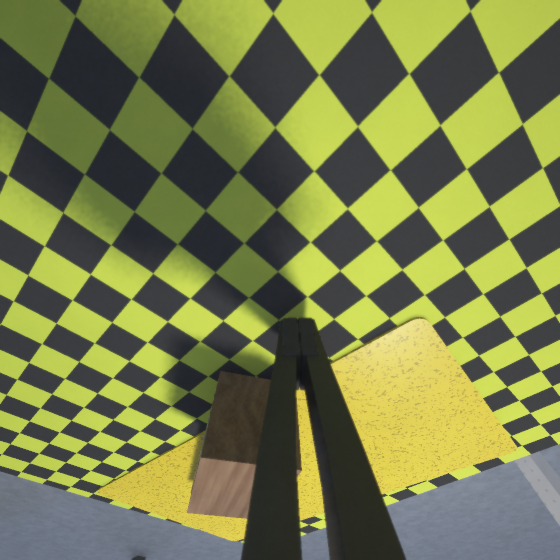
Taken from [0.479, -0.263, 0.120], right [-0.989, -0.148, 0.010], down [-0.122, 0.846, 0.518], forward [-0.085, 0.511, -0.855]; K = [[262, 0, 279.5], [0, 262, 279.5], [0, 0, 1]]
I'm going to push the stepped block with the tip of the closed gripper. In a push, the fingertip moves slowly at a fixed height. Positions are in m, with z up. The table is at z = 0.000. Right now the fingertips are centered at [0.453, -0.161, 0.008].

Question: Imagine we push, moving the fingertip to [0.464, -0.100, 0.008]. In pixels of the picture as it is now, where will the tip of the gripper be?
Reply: [266, 398]

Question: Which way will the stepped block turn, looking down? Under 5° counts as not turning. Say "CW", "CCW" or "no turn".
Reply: no turn
